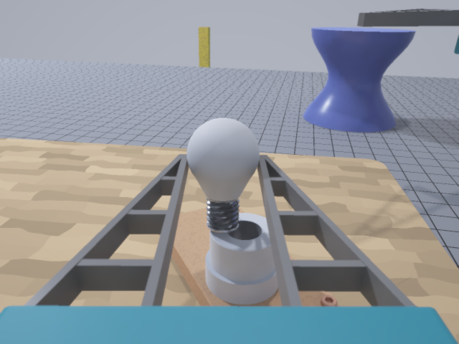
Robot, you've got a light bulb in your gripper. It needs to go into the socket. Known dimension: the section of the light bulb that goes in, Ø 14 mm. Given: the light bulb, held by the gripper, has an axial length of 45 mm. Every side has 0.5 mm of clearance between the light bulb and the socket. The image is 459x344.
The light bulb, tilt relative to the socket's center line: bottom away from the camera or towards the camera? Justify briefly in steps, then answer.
Bottom at [222, 226]
30 mm back along its center line: [223, 157]
If it were straight, that would be at [223, 160]
The difference has a component of 3.6 px away from the camera
At about 0.95 px/mm, that's 3.6 / 0.95 = 3.8 mm
Its top leans asin(3.8 / 30) = 7° that way, so its bottom points towards the camera
=> towards

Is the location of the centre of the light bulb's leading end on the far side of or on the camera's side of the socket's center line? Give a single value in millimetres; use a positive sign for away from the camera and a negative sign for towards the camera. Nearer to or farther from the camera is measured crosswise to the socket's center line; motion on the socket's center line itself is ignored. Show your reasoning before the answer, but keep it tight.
Bottom at [222, 226], socket at [244, 229]
Gap along the axis ≈ 0.9 mm
Pushed straight in, it lands at [222, 228]
Its miss has a component of 1.1 px away from the camera
Scale that way ≈ 1.31 px/mm
Offset = 1.1 / 1.31 = 0.8 mm
=> +0.8

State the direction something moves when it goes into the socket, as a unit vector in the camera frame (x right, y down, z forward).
[-0.01, 0.91, 0.41]

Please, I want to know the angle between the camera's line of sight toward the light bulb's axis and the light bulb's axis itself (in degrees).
65 degrees

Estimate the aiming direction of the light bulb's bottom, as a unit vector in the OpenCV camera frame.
[-0.01, 0.96, 0.29]

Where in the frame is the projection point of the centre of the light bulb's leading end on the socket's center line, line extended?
[244, 227]

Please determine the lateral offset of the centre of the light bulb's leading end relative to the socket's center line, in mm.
9.1 mm
